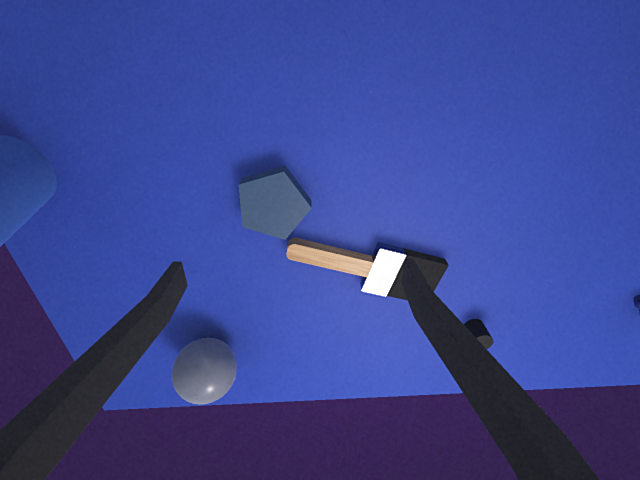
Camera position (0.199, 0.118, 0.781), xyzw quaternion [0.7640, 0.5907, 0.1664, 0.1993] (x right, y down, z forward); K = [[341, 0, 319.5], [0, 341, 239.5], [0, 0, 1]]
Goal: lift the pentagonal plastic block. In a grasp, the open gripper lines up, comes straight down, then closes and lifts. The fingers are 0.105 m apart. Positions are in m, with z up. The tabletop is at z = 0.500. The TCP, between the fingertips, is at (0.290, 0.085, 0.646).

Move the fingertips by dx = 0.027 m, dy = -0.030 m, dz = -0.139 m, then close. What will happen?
It's held firmly, and lifts cleanly.

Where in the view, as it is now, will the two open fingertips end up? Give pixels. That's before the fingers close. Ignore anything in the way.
(218, 212) and (337, 211)

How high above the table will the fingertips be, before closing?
0.007 m

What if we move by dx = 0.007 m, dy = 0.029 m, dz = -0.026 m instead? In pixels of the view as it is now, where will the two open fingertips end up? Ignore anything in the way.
(254, 244) and (445, 242)

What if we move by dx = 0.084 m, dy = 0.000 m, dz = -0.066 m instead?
(261, 309) and (397, 307)
